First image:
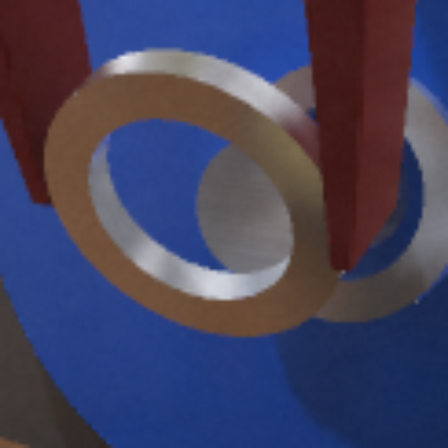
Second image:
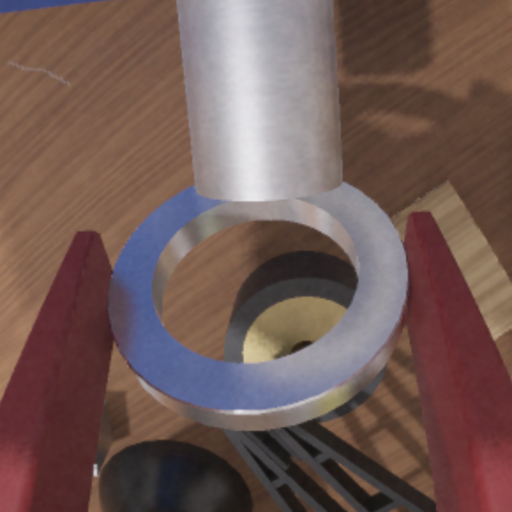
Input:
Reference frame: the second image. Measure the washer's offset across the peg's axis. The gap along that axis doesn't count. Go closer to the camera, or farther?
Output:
Farther.
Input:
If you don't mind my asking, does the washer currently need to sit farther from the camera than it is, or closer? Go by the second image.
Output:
farther
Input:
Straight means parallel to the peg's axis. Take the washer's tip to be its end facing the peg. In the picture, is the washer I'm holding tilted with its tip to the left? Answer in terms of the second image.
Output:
Yes
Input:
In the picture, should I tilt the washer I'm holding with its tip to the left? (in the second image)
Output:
No
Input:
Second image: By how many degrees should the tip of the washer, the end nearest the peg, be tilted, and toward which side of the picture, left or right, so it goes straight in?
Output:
5.6° to the right
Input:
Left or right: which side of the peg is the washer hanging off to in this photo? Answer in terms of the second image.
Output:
left
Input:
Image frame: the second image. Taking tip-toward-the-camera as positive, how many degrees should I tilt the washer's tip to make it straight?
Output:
-31.6 degrees
